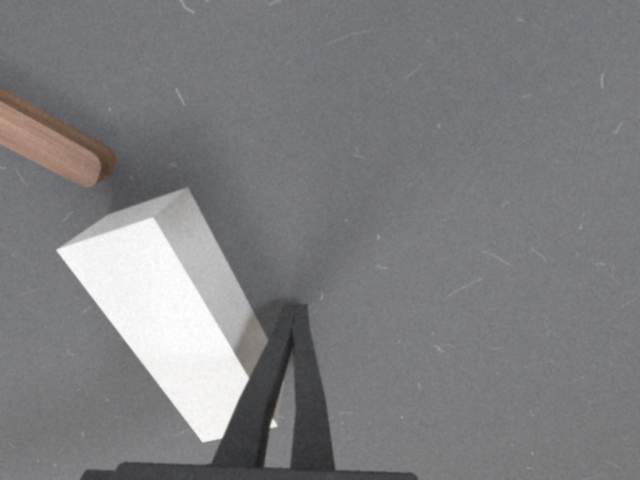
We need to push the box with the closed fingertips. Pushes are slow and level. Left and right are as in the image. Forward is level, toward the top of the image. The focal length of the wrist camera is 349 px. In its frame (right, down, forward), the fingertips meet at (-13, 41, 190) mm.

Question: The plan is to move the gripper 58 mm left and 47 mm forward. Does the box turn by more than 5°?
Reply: Yes.
